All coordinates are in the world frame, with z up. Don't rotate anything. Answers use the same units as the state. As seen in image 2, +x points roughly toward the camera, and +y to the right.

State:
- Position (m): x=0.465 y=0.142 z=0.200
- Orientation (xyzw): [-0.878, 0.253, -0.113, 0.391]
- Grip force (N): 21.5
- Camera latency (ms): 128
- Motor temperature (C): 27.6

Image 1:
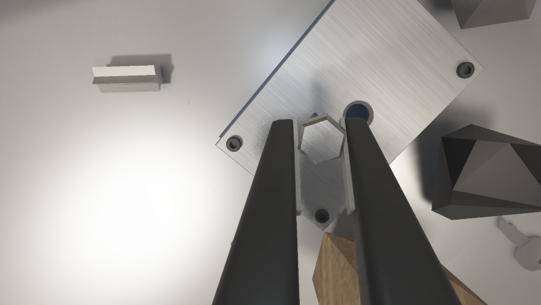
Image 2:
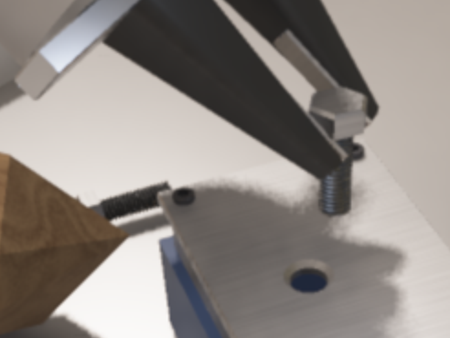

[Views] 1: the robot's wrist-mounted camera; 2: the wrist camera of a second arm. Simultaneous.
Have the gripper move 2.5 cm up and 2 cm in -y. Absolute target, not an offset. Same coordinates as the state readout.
x=0.465 y=0.122 z=0.225
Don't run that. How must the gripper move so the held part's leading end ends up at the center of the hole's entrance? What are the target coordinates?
x=0.479 y=0.134 z=0.192
